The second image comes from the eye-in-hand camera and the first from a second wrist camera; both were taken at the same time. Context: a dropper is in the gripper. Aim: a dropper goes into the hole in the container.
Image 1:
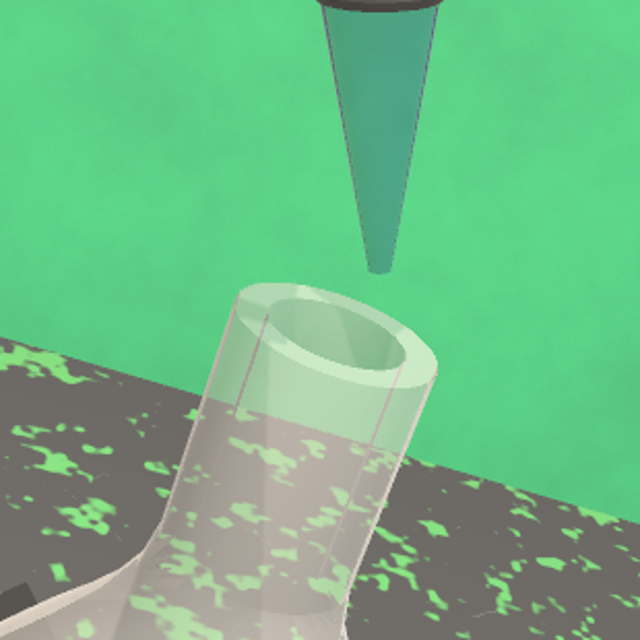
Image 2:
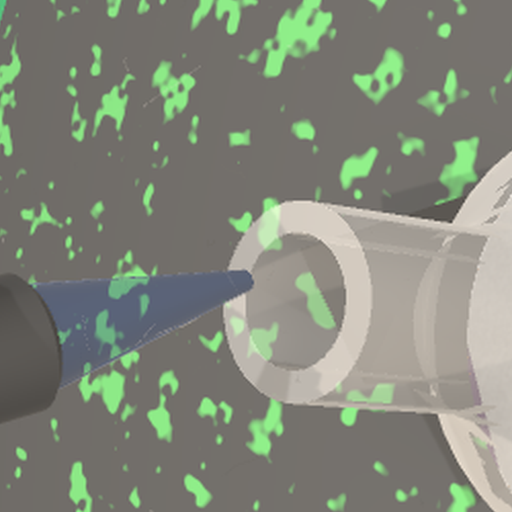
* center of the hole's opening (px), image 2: (293, 301)
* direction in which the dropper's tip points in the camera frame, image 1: [0.00, 0.88, 0.47]
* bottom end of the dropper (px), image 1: (379, 270)
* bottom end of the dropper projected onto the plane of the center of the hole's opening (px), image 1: (354, 339)
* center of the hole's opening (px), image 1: (337, 333)
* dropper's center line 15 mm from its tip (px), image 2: (122, 314)
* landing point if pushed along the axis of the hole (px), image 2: (300, 286)
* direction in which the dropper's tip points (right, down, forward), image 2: [0.88, -0.17, 0.44]
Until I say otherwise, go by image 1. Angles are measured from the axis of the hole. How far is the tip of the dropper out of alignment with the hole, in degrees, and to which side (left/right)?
19.3 degrees, right
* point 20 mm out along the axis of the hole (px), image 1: (407, 143)
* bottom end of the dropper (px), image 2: (246, 280)
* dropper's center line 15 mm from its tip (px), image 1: (379, 114)
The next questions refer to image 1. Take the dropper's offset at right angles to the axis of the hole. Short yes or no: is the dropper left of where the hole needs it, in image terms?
No
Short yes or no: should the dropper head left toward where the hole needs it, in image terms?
Yes
